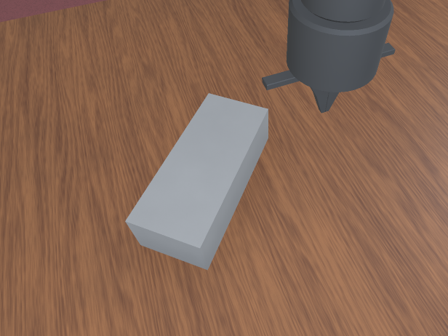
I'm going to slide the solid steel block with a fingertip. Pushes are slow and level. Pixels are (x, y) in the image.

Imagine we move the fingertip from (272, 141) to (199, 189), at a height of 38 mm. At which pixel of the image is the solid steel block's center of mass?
(208, 172)

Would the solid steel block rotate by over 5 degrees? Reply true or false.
true
